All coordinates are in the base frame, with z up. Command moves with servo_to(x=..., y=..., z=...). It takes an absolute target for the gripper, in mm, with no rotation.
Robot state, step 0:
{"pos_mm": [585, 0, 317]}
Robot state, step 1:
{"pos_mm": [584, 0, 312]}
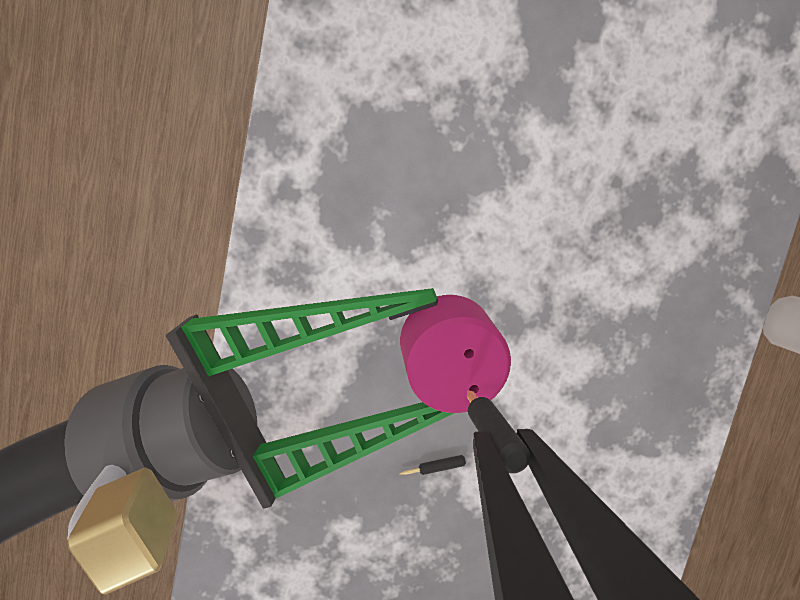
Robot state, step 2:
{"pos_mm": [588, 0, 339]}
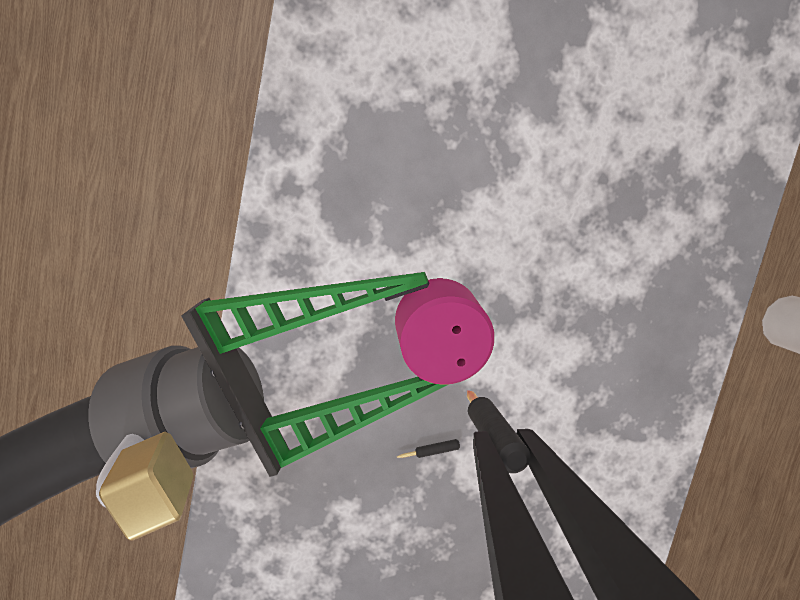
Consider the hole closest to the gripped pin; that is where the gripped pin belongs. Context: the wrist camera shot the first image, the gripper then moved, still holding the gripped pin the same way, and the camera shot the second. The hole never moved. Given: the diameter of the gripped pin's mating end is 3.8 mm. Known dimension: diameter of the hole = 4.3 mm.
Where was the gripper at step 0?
[585, 0, 317]
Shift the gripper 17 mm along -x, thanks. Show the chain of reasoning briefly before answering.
Now at [588, 0, 339]
Move by [-17, 0, 0]
x: 588 - 17 = 571
y: 0 + 0 = 0
z: 339 + 0 = 339
Final answer: servo_to(x=571, y=0, z=339)
